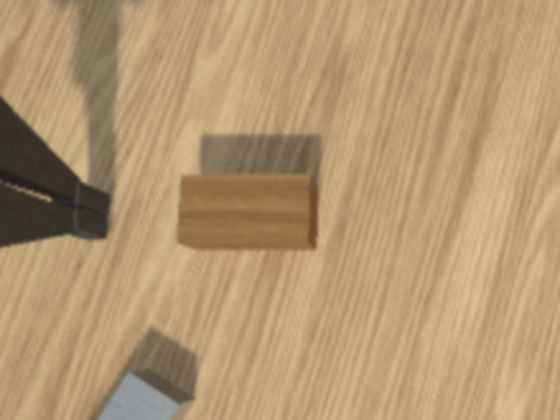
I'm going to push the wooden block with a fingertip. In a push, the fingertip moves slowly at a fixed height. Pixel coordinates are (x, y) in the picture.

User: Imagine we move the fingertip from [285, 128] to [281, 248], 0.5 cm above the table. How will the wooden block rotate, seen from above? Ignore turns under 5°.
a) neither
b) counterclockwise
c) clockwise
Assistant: c
